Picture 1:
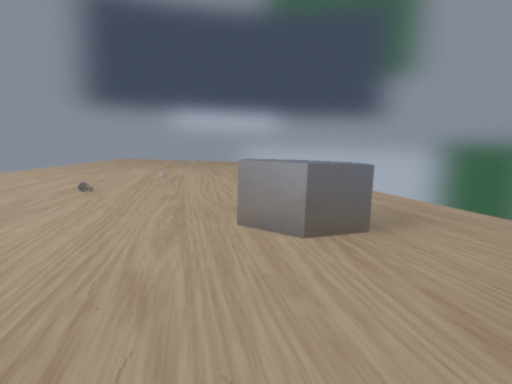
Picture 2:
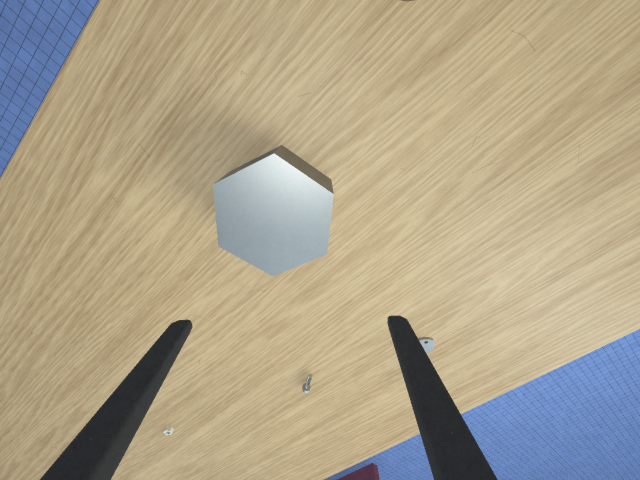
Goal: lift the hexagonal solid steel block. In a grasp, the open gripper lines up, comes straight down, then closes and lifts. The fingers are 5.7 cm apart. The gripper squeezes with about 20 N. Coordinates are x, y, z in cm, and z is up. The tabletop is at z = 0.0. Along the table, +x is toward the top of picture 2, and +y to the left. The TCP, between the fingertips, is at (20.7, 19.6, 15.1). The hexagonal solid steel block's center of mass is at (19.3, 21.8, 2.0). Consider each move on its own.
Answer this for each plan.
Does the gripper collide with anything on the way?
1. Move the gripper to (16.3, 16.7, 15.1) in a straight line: No
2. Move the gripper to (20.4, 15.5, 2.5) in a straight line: Yes
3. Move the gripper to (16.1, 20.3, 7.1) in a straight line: No
